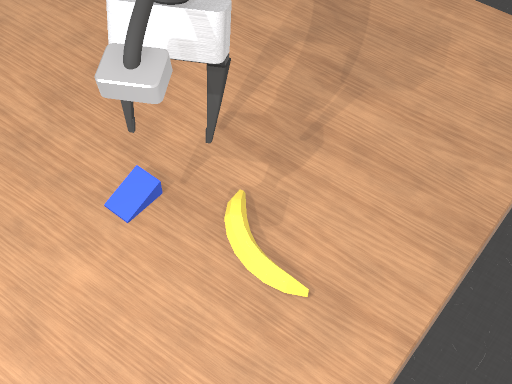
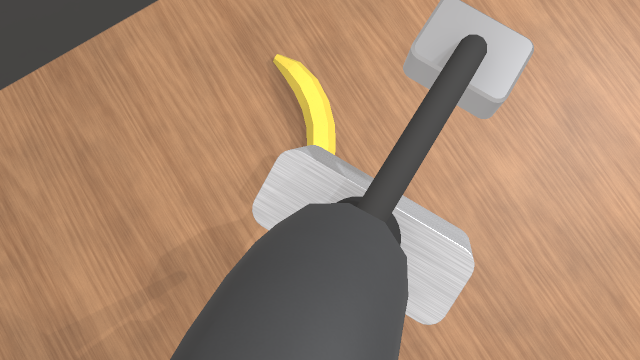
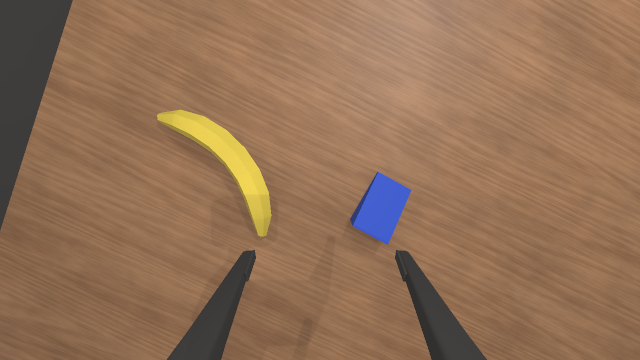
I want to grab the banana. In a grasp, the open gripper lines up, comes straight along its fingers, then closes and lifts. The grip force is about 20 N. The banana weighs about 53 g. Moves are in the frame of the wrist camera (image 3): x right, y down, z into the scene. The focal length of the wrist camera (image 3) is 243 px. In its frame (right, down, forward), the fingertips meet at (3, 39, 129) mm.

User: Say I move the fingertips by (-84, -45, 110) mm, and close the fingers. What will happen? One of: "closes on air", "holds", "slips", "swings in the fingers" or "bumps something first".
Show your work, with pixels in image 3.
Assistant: Open fingertips: (199, 173) and (274, 173)
Their height above the table: 7 mm
Way in: clear.
The fingers overlap it by 18 mm from their tips.
Width at the pads: 30 mm
Once gripped, the pads press on it about 10° from head-on.
Weight: about 53 g
Center of mass: (228, 162)
The pads can hold that.
Answer: holds

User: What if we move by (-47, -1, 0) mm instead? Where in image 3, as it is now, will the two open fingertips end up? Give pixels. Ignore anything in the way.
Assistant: (166, 251) and (305, 251)

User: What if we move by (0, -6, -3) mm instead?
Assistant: (253, 243) and (396, 243)

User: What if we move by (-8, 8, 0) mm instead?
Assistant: (241, 268) and (380, 268)

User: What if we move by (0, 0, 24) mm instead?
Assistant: (265, 241) and (383, 241)

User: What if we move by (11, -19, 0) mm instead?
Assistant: (275, 217) and (415, 216)

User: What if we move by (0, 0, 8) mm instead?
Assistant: (259, 249) and (391, 249)

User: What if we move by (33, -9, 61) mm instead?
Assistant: (318, 218) and (413, 218)

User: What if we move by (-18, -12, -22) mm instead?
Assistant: (202, 242) and (370, 242)
